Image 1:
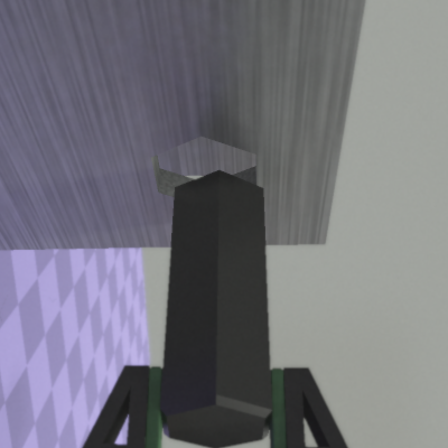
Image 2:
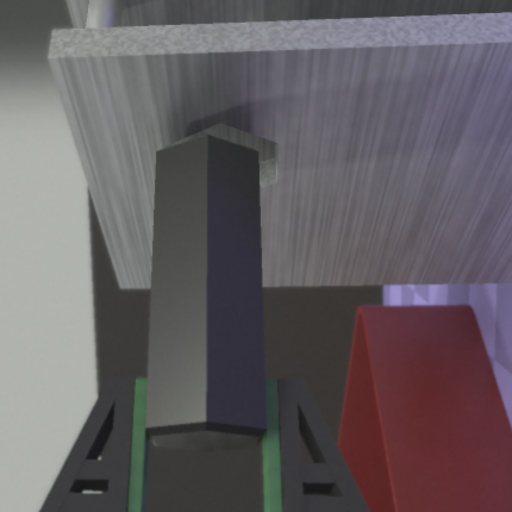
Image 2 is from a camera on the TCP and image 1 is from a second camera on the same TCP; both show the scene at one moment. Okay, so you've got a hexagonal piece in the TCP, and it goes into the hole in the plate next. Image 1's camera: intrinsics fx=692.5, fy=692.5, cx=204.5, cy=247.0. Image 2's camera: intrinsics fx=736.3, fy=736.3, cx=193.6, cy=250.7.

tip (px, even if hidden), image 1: (219, 200)
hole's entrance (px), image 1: (205, 174)
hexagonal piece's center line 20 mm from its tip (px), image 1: (217, 297)
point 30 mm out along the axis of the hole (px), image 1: (201, 338)
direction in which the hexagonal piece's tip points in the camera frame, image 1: [0.02, -0.79, 0.61]
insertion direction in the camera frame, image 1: [0.02, -0.86, 0.51]
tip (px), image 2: (207, 161)
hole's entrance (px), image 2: (222, 165)
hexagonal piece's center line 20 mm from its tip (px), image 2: (206, 286)
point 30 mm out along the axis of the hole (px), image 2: (222, 341)
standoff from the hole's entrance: 2.5 mm
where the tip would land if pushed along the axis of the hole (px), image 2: (207, 148)
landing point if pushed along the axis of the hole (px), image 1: (219, 188)
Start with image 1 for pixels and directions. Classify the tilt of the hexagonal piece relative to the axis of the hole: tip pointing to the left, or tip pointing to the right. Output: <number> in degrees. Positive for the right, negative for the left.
0
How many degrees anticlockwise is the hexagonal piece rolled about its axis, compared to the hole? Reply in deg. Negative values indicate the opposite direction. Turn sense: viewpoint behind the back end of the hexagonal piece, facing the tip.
-3
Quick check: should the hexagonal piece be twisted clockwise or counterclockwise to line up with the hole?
counterclockwise
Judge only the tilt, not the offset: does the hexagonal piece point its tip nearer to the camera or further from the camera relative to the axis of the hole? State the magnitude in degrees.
7° further
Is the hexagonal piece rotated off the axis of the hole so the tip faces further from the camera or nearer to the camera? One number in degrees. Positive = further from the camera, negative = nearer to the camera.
7
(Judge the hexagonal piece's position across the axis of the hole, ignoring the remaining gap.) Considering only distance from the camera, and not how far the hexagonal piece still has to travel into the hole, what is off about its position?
It is too far from the camera
